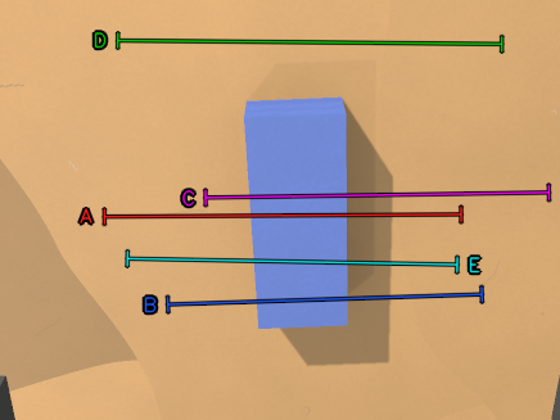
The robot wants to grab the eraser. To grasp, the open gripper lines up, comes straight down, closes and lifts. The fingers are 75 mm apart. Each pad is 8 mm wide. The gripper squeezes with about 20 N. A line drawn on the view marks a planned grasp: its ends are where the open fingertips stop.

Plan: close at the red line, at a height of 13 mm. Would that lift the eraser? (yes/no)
no
